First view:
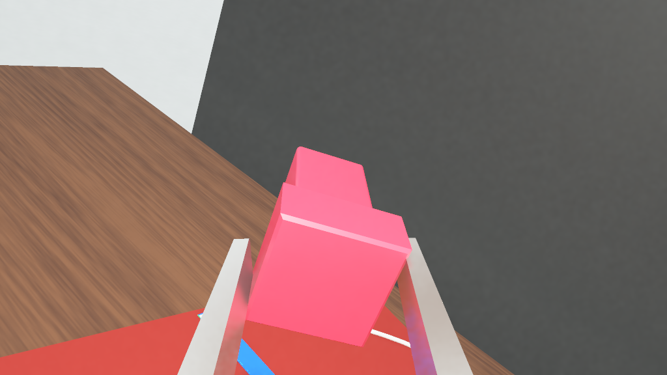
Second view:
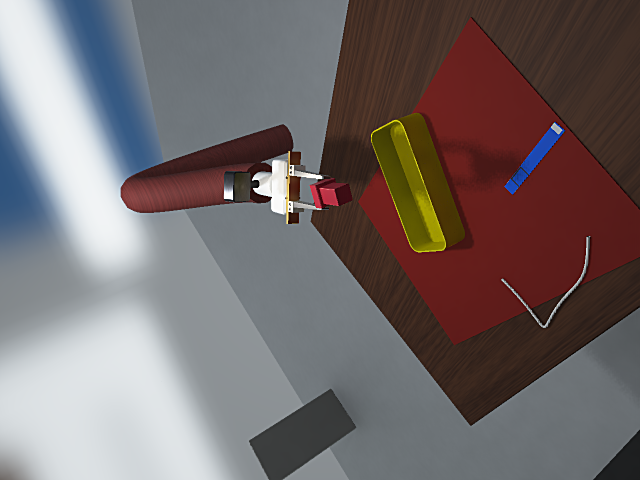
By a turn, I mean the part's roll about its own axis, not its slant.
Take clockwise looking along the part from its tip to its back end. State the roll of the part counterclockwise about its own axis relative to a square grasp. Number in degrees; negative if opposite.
19

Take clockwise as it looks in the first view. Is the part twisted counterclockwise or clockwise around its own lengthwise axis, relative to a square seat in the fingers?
clockwise
